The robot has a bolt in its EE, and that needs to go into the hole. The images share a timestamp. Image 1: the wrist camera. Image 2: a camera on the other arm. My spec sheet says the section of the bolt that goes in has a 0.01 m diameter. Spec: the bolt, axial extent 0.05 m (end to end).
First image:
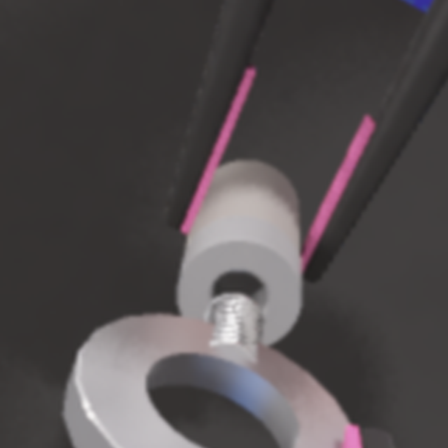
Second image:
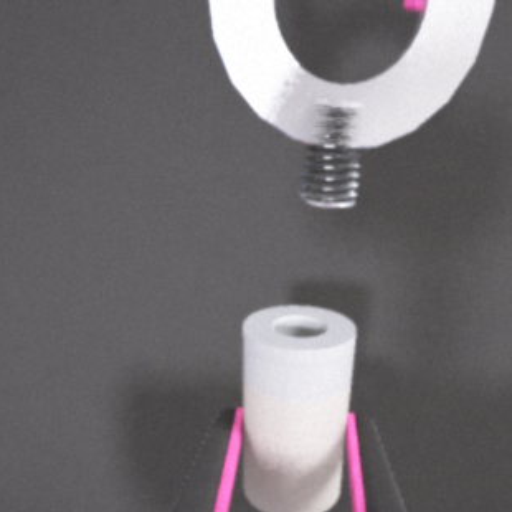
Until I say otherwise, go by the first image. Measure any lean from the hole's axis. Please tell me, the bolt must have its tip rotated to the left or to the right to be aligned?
To the left.

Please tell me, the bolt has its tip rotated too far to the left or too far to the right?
Too far to the right.

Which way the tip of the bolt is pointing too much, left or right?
It points too much to the right.

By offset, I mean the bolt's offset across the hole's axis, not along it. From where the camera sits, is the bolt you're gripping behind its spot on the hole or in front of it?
In front

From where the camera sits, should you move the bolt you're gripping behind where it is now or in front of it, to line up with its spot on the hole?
Behind
